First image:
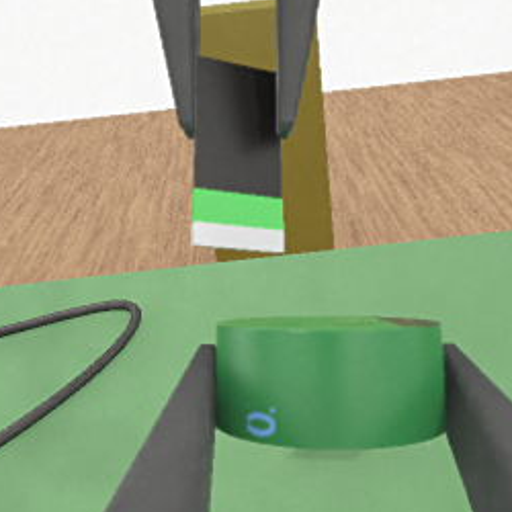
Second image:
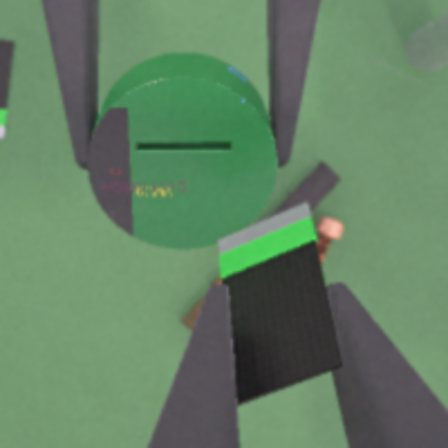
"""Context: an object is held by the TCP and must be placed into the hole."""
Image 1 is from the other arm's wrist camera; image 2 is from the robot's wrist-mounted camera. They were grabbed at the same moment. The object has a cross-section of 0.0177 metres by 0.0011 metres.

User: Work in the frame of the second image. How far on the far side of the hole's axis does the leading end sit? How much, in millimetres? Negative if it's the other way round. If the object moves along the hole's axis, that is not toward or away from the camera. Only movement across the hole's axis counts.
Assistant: 10.7
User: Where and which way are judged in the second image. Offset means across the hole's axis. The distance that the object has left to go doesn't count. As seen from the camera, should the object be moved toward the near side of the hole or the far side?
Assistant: near
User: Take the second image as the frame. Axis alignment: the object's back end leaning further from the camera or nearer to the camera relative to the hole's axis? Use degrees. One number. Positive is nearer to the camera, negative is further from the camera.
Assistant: -8
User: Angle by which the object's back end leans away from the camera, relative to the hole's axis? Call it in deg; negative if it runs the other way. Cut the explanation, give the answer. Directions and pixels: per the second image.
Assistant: 8
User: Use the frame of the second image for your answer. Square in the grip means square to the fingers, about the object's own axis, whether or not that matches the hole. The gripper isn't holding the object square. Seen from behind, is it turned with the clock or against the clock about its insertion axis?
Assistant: It's turned against the clock.
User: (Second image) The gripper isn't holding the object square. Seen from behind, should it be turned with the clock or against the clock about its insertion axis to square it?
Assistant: It should be turned with the clock.
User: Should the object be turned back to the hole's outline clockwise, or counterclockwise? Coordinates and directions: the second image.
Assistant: clockwise
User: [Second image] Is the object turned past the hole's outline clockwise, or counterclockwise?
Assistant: counterclockwise
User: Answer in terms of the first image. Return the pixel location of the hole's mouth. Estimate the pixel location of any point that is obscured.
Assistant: (327, 323)
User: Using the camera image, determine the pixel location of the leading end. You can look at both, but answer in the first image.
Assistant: (239, 249)
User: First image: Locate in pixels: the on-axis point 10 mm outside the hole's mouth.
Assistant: (326, 260)
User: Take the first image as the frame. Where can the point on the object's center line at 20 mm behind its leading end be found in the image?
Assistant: (238, 143)
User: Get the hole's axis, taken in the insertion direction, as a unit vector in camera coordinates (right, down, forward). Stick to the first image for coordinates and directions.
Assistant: [0.00, 0.99, -0.17]
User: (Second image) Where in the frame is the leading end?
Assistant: (263, 223)
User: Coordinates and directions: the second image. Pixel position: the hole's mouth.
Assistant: (183, 147)
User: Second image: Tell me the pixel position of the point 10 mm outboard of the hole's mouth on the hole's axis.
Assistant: (182, 170)
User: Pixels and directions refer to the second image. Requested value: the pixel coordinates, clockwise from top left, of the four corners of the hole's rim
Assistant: (136, 143), (231, 142), (231, 150), (136, 151)
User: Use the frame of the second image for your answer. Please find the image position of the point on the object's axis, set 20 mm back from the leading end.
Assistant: (274, 303)
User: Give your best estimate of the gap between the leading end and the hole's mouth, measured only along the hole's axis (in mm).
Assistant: 12.4
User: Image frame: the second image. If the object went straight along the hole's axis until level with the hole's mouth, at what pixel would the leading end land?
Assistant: (258, 191)
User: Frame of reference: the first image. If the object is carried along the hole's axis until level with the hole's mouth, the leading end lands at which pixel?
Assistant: (239, 320)
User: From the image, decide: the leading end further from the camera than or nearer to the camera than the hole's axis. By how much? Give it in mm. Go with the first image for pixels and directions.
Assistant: 9.3 mm further
